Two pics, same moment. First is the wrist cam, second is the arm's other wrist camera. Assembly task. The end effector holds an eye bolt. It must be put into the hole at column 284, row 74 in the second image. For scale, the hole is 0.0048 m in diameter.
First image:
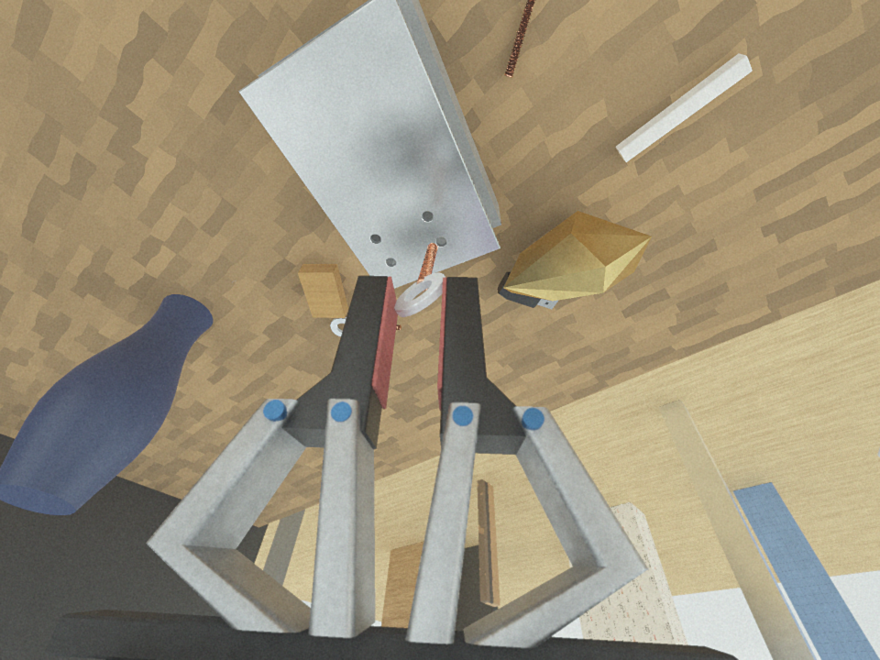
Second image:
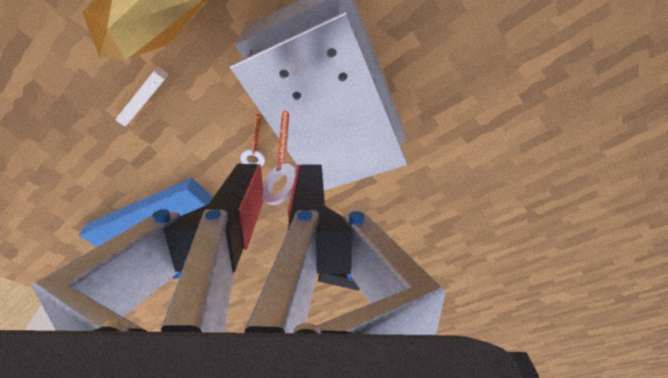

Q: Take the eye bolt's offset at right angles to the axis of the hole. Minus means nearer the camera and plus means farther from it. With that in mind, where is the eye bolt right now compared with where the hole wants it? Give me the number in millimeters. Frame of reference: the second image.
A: +8.3 mm
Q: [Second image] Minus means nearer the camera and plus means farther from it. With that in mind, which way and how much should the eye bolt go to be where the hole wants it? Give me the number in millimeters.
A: -8.3 mm
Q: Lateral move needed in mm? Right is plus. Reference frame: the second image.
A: -4.6 mm
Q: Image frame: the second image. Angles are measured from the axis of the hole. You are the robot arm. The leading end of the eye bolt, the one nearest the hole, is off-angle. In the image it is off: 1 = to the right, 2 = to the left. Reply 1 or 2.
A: 2
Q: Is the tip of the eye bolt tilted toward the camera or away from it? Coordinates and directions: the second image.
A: toward
